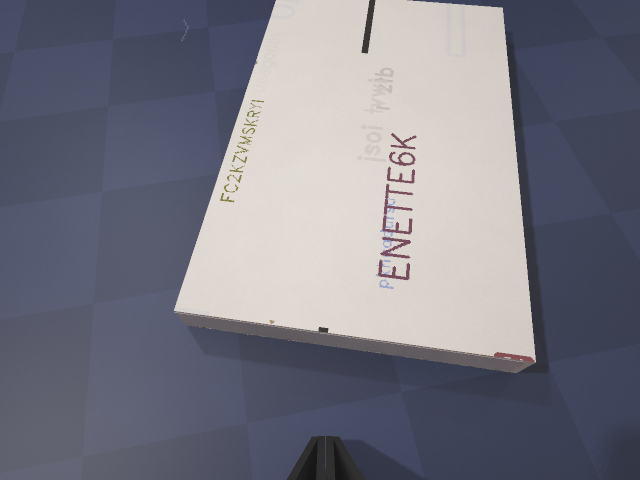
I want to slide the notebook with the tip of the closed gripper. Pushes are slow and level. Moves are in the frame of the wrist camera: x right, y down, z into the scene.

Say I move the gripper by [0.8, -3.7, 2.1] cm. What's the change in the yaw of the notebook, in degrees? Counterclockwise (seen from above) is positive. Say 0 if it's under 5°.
0
